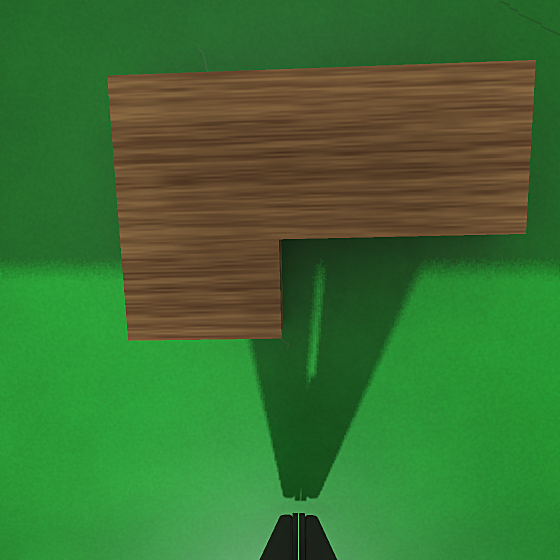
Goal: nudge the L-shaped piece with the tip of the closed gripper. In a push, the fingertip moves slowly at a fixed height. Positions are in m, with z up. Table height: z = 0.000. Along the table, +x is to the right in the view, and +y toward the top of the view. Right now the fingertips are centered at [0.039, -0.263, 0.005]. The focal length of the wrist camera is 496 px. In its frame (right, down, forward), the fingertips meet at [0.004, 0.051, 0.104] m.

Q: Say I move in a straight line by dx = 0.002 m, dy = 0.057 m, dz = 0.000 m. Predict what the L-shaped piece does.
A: It slides along with almost no turn.

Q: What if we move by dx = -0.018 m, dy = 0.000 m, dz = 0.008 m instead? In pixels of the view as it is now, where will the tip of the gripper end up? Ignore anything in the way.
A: [205, 550]
